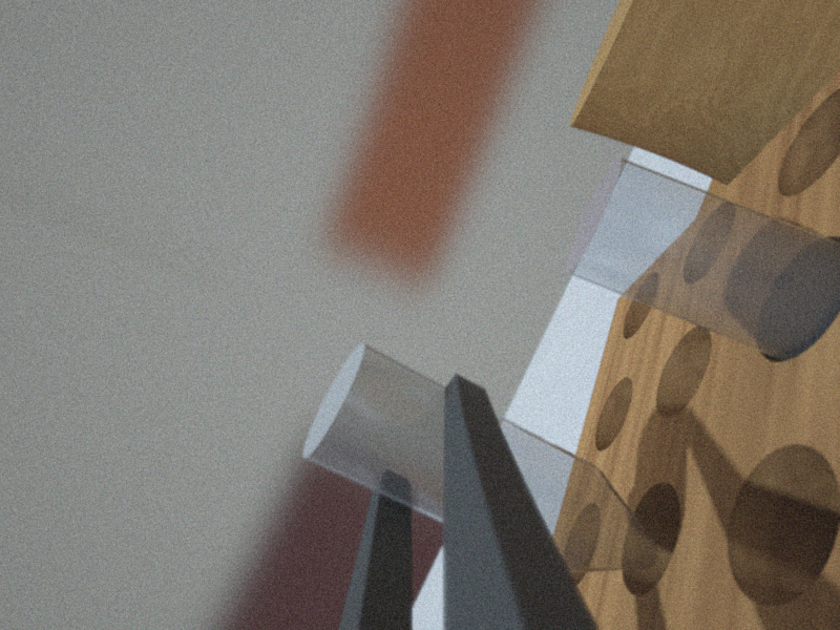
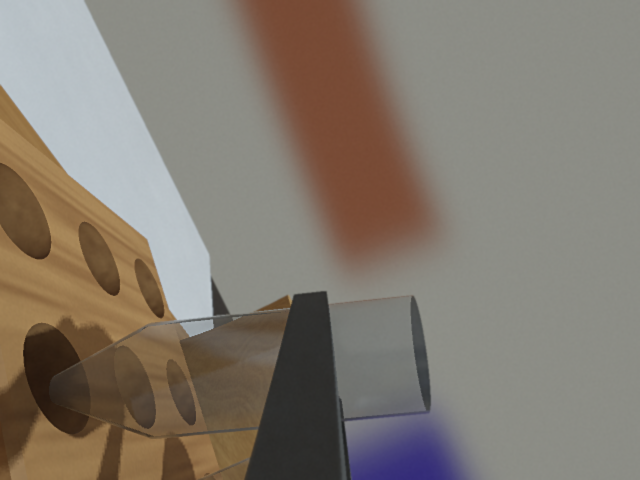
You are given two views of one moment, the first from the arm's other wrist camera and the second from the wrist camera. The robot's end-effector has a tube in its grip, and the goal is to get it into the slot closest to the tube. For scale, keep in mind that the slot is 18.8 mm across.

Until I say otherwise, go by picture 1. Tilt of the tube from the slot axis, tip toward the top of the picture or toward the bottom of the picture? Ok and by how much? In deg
down, 3°

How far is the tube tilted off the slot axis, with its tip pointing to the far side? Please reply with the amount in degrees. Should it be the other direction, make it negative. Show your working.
If it were straight, the tube would be seen about 66° from end-on
It's seen about 49° from end-on
Its back end leans 66 - 49 = 17° to the near side, so its tip points to the far side
Answer: 17

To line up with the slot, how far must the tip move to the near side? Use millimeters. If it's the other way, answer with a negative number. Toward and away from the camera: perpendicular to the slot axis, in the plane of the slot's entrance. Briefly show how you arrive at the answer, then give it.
Picture 1: tip at [647, 554], slot at [649, 536]
Picture 2: tip at [56, 389], slot at [59, 377]
Let g be the gap along the axis, d the offset away from picture 1's camera, and s the offset downward in picture 1
s ≈ 2.7 mm
In picture 1 it looks -0.6 mm out along the axis: 0.92 g + 0.4 d - 0.01 s = -0.6
In picture 2 it looks 1.6 mm across the axis (down is positive): -0.88 d - 0.47 s = 1.6
Solving: g = 0.8 mm, d = -3.3 mm
Answer: -3.3
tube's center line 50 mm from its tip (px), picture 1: [371, 417]
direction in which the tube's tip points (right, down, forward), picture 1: [0.85, 0.47, 0.22]
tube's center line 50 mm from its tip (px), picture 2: [380, 356]
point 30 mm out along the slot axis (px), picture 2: [233, 305]
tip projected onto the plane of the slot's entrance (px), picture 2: [51, 391]
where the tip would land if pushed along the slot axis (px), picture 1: [652, 556]

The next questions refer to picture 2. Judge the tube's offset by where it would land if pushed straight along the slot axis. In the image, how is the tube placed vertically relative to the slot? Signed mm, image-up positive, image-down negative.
-1.6 mm

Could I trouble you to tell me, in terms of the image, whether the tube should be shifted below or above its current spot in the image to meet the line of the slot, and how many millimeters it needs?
Above, 1.6 mm
